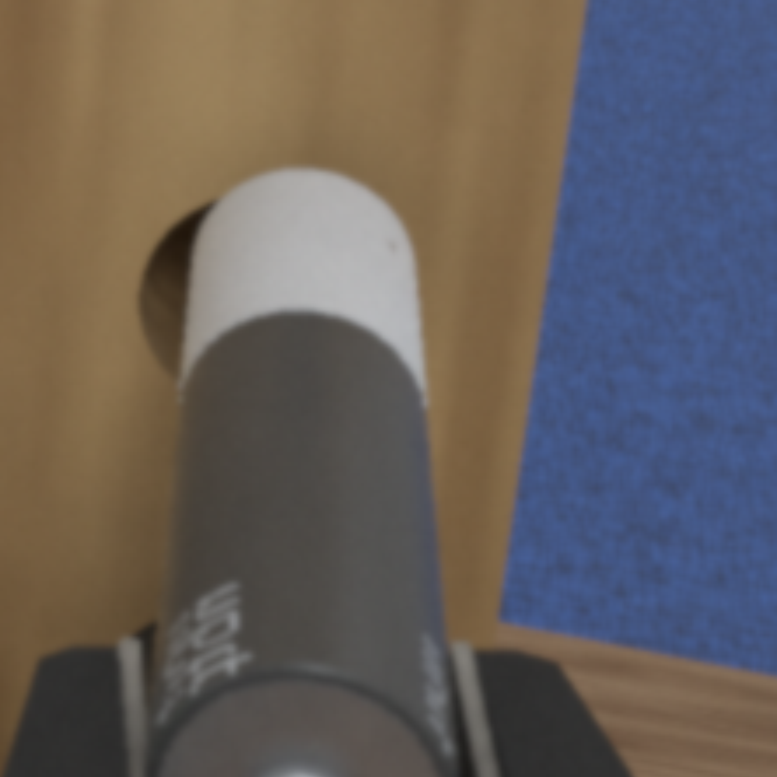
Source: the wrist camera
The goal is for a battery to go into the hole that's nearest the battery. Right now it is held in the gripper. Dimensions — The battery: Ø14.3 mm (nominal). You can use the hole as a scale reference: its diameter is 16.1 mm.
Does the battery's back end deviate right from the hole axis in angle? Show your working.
Tip at (303, 268)
30 mm back along its center line: (301, 543)
If it were straight, that would be at (353, 548)
The difference has a component of 50.8 px left
At about 18.97 px/mm, that's 50.8 / 18.97 = 2.7 mm
Its back end leans asin(2.7 / 30) = 5° that way, so its tip points right
Answer: No

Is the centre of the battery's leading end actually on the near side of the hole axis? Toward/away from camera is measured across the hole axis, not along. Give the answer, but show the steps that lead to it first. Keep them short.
Tip at (303, 268), hole at (258, 302)
Gap along the axis ≈ 3.3 mm
Pushed straight in, it lands at (298, 243)
Its miss has a component of 53.0 px to the near side
Scale that way ≈ 13.7 px/mm
Offset = 53.0 / 13.7 = 3.9 mm
Answer: Yes

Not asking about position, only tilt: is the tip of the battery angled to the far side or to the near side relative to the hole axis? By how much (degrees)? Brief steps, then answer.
If it were straight, the battery would be seen about 29° from end-on
It's seen about 28° from end-on
Its back end leans 29 - 28 = 1° to the near side, so its tip points to the far side
Answer: Far side, 1°
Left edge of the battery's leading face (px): (194, 278)
